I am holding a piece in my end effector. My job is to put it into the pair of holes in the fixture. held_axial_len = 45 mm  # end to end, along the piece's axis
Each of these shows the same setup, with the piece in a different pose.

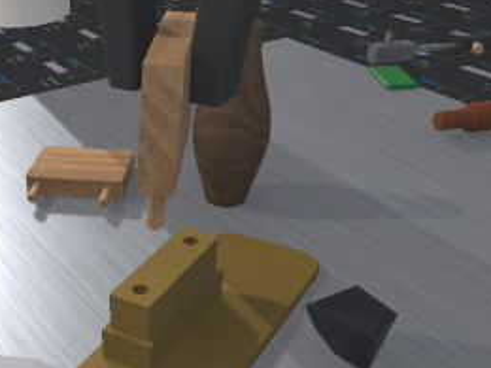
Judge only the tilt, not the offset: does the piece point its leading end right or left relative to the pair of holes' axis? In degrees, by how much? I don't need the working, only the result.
Left, 3°

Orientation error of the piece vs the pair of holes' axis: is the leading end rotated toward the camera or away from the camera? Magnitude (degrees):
0°

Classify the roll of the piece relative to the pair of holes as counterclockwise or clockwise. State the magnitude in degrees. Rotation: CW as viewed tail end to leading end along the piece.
Counterclockwise, 23°

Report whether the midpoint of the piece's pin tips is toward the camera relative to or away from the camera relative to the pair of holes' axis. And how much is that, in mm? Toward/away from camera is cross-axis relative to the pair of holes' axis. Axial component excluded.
Toward, 3.4 mm

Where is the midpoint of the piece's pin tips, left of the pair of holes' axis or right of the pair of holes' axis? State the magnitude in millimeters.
Left, 1.8 mm
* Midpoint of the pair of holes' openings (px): (166, 264)
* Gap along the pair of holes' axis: 24.6 mm

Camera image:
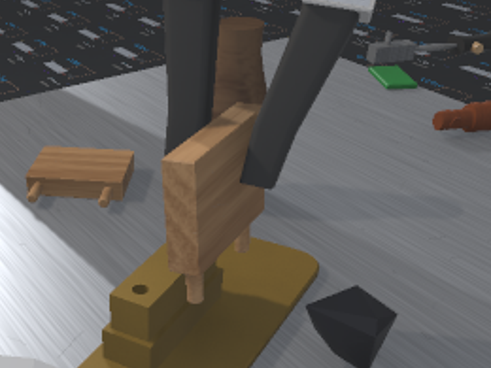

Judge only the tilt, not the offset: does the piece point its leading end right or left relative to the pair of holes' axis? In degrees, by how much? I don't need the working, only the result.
Right, 5°

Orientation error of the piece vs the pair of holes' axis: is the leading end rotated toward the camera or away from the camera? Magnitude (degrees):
Toward, 3°

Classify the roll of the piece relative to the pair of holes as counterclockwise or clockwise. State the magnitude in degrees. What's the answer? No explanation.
0°

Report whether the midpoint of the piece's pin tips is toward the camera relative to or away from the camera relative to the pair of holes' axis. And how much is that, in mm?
Toward, 5.4 mm

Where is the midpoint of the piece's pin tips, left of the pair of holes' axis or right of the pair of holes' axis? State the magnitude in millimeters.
Right, 16.8 mm
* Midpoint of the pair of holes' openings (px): (166, 264)
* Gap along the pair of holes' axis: 0.4 mm
